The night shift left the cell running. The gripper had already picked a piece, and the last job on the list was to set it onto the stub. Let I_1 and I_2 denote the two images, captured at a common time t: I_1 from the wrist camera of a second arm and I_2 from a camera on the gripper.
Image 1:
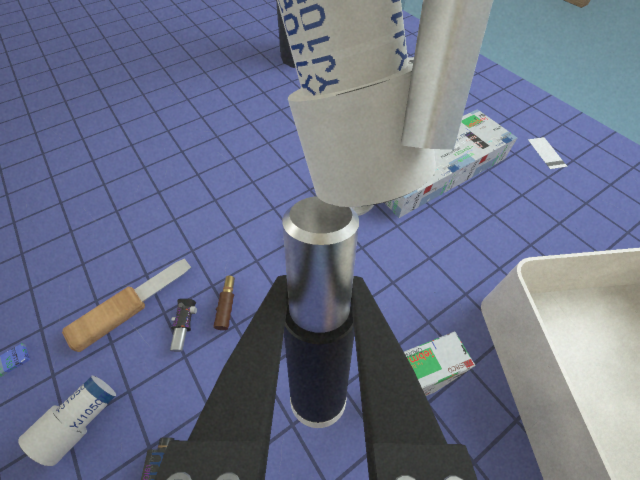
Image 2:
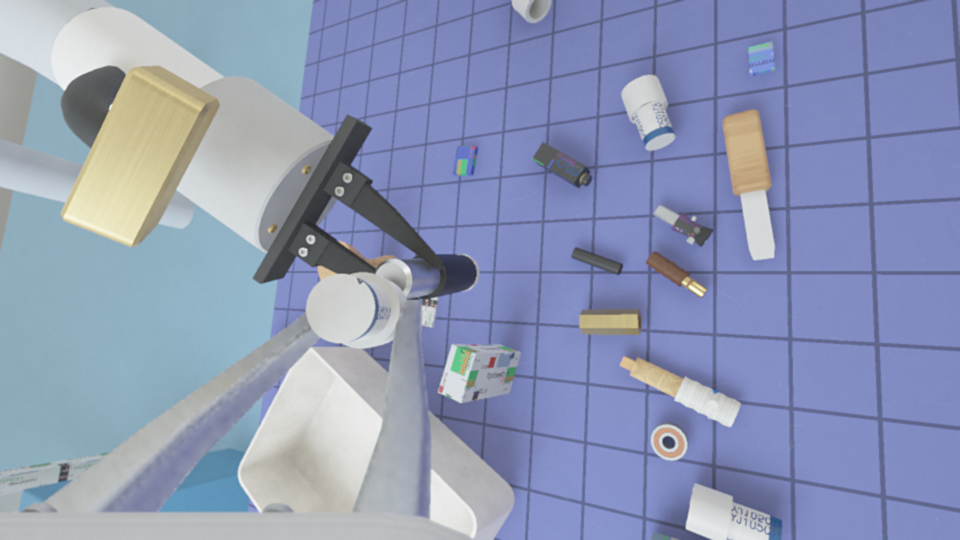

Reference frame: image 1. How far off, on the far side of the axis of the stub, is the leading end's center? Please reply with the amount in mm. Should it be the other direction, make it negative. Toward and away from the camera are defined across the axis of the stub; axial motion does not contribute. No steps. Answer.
5.9
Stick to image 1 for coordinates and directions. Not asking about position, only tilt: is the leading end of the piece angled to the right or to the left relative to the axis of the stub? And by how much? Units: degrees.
16° right
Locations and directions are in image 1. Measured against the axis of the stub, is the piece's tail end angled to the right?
No
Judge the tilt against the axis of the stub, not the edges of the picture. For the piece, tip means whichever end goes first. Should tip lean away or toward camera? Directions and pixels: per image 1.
away
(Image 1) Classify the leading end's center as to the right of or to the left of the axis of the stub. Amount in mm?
12.4 mm right
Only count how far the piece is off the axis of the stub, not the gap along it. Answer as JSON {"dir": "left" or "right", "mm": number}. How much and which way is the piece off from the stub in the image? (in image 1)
{"dir": "right", "mm": 12.4}
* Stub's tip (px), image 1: (320, 213)
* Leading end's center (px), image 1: (373, 177)
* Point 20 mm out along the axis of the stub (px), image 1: (322, 137)
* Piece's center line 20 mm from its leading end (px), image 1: (356, 93)
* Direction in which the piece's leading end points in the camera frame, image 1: [0.26, 0.81, 0.52]
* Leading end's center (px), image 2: (375, 311)
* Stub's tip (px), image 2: (390, 280)
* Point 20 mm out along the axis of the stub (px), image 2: (368, 282)
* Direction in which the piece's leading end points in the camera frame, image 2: [0.00, 0.11, 0.99]
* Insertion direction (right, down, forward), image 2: [0.28, -0.03, 0.96]
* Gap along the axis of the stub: 7.7 mm
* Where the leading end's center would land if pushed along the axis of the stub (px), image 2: (383, 309)
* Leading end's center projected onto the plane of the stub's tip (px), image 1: (370, 203)
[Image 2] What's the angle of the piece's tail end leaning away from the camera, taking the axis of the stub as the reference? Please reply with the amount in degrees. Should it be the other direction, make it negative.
-17
